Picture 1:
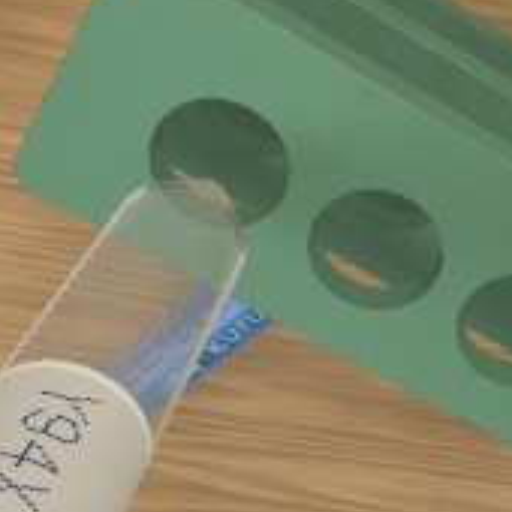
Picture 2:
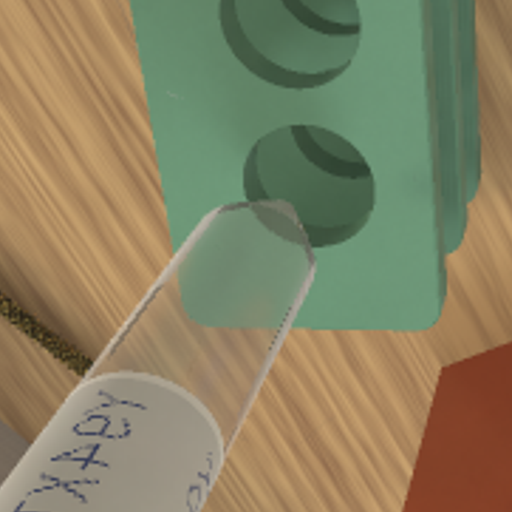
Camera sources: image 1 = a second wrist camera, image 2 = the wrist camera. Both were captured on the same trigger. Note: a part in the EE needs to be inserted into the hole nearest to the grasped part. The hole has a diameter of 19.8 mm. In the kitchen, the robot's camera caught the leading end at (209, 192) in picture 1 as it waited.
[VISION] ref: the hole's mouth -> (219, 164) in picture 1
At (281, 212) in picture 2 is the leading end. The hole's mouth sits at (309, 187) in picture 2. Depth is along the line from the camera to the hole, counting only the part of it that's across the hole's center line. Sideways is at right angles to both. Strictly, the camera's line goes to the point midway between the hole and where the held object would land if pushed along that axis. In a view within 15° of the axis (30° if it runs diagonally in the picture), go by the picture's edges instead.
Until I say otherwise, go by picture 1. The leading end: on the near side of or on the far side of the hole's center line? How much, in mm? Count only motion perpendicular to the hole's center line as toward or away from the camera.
near side, 1.2 mm
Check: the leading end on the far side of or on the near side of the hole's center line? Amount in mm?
near side, 1.2 mm
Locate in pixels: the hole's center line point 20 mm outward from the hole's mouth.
(182, 226)
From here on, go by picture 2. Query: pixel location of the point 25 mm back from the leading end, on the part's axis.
(229, 297)
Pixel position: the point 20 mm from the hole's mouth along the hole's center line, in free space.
(273, 245)
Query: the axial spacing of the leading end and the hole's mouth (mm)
10.9 mm
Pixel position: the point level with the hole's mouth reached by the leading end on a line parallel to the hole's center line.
(300, 182)
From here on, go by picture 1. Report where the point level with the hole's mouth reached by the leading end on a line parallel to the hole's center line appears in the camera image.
(227, 160)
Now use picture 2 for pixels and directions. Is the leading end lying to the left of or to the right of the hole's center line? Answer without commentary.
left
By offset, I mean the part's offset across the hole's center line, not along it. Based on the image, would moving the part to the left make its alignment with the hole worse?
Yes
